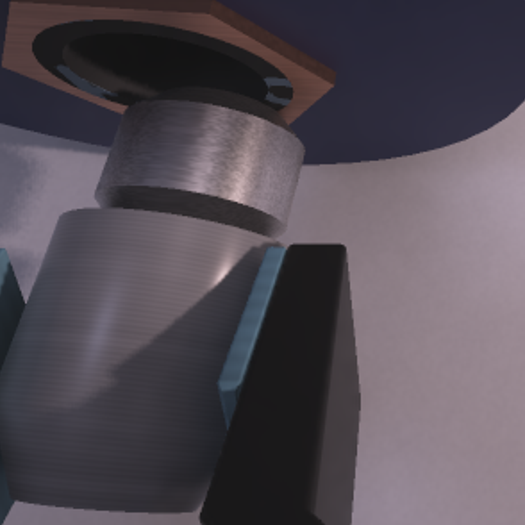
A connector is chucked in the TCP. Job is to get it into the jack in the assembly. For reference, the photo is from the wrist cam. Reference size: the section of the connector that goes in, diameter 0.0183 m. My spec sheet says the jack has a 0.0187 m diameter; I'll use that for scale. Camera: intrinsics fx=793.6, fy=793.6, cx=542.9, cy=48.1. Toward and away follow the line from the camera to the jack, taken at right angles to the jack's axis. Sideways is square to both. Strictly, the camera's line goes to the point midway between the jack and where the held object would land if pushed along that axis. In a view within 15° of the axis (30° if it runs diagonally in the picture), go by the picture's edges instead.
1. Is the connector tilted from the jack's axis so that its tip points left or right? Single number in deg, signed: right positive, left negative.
4
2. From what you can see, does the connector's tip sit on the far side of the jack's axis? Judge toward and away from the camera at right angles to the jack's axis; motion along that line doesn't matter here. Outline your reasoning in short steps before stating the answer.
Tip at [224, 112], jack at [169, 76]
Gap along the axis ≈ 0.5 mm
Pushed straight in, it lands at [225, 107]
Its miss has a component of 20.9 px away from the camera
Scale that way ≈ 3.38 px/mm
Offset = 20.9 / 3.38 = 6.2 mm
Final answer: yes
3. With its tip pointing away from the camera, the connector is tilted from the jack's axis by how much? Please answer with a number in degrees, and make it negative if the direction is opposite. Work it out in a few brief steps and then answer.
If it were straight, the connector would be seen about 71° from end-on
It's seen about 70° from end-on
Its rear end leans 71 - 70 = 1° towards the camera, so its tip points away from the camera
Final answer: 1
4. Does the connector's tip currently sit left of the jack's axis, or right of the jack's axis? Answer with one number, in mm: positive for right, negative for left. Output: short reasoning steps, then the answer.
Tip at [224, 112], jack at [169, 76]
Gap along the axis ≈ 0.5 mm
Pushed straight in, it lands at [225, 107]
Its miss has a component of 61.5 px right
Scale that way ≈ 10.52 px/mm
Offset = 61.5 / 10.52 = 5.8 mm
Final answer: 5.8
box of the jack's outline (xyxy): [62, 32, 267, 111]
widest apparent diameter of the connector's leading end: 127 px
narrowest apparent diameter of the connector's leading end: 40 px
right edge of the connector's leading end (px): [284, 126]
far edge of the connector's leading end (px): [217, 130]
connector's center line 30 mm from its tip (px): [132, 420]
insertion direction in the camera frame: [0.03, -0.90, 0.44]
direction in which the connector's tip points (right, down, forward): [0.09, -0.88, 0.47]
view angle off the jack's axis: 69°
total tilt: 4°
